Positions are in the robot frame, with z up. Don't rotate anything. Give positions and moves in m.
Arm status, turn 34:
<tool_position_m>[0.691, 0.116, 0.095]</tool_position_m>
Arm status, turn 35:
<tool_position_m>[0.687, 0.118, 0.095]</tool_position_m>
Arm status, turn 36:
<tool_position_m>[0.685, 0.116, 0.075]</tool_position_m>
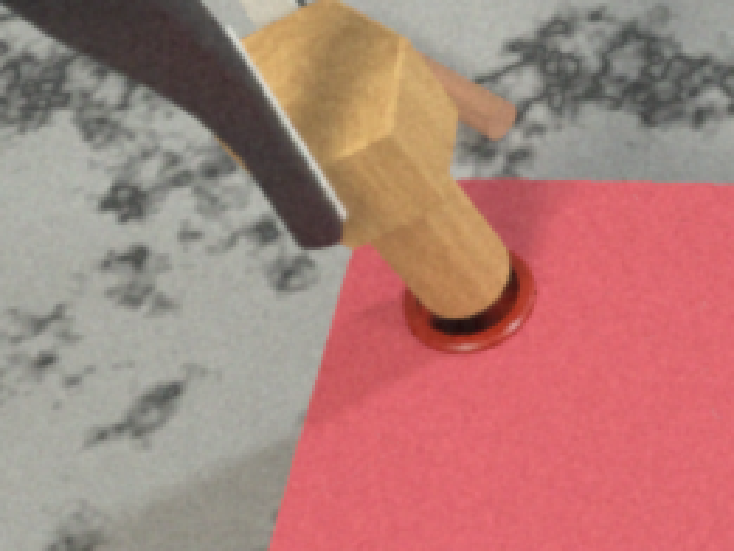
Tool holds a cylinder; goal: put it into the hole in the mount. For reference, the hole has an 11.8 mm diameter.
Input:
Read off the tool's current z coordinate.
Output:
0.075 m

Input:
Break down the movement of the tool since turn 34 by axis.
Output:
[-0.006, 0.000, -0.020]

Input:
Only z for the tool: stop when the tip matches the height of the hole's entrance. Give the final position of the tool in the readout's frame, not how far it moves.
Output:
[0.685, 0.116, 0.072]
